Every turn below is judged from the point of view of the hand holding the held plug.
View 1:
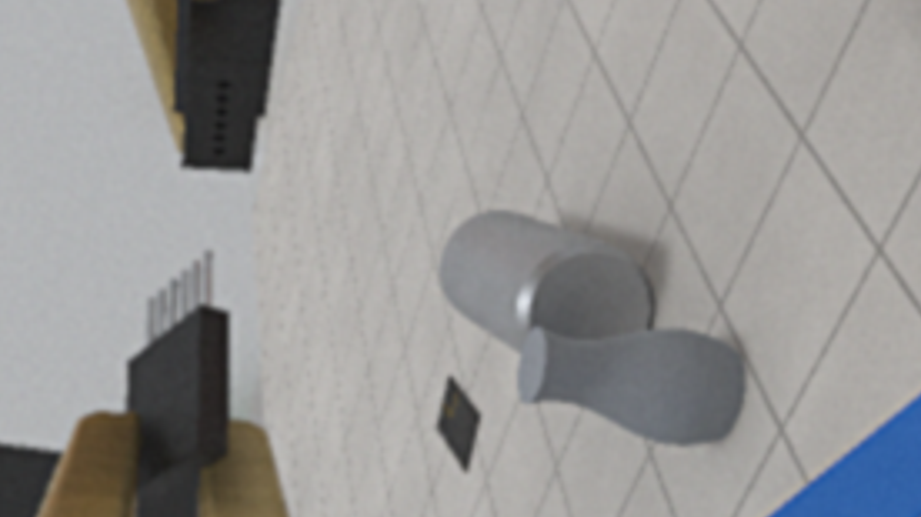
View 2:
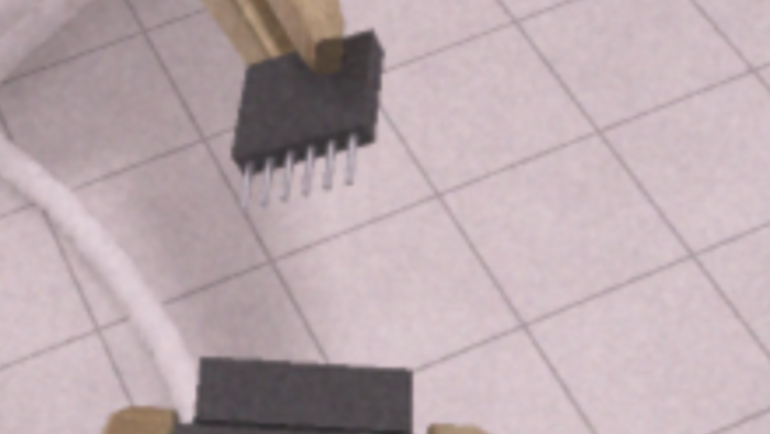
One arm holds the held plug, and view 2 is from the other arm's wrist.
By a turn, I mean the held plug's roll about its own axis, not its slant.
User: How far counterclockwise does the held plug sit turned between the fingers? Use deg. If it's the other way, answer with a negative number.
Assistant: -27
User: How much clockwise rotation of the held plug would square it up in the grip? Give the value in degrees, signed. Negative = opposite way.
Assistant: -27
